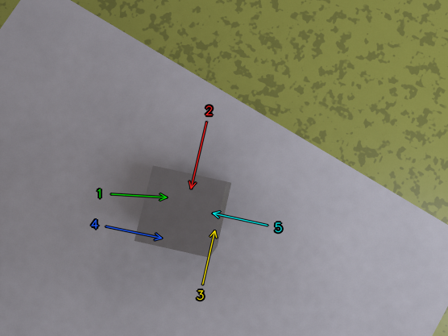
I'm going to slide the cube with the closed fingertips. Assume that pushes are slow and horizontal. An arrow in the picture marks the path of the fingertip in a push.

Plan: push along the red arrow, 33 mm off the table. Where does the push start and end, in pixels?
From [206, 121] to [191, 188]

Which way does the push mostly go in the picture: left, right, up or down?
down

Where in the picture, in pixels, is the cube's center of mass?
[187, 209]

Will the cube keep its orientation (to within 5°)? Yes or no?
Yes
